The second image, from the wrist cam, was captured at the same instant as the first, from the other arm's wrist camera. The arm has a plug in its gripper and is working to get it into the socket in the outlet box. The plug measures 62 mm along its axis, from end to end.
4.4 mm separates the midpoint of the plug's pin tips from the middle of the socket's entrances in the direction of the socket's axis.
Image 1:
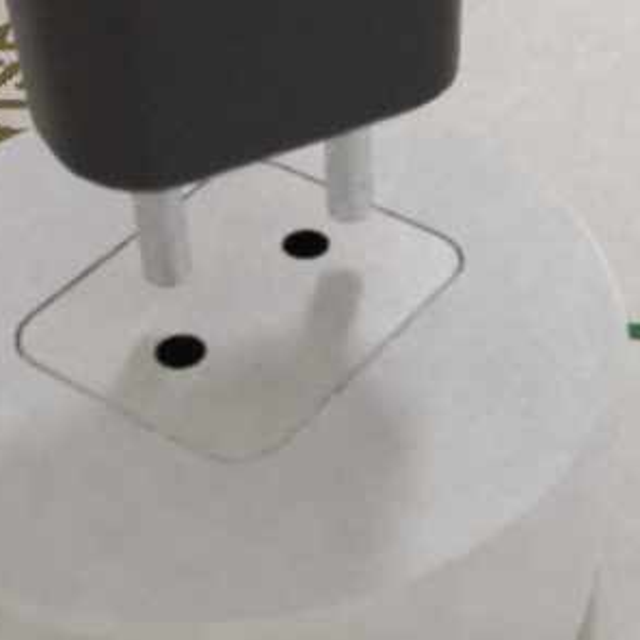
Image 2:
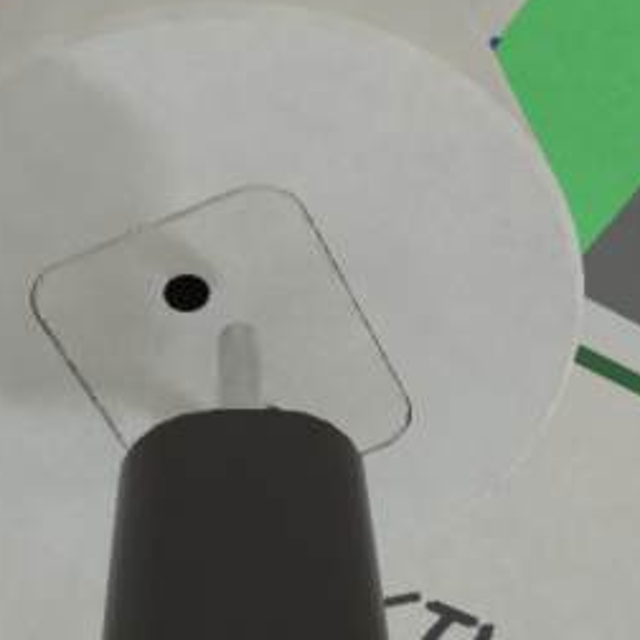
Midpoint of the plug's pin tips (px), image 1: (261, 243)
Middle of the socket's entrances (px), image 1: (245, 295)
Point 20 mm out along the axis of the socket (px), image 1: (228, 114)
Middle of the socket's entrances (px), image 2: (226, 359)
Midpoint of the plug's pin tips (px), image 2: (239, 412)
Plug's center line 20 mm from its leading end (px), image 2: (243, 603)
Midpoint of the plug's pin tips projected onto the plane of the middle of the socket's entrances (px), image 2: (238, 378)
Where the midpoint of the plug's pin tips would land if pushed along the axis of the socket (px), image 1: (264, 280)
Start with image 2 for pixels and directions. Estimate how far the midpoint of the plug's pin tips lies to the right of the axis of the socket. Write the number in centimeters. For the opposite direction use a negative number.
0.12
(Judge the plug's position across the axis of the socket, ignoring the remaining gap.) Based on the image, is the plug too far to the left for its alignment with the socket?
No
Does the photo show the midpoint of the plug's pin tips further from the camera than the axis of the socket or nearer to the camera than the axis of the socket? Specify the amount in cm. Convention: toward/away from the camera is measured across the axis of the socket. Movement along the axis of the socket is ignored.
Further, 0.26 cm
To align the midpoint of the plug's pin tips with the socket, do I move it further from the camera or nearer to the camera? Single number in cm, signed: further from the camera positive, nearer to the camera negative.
-0.26
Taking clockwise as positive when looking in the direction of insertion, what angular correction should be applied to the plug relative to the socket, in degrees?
-25°
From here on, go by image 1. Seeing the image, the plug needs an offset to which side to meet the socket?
The left
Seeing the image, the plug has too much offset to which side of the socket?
The right
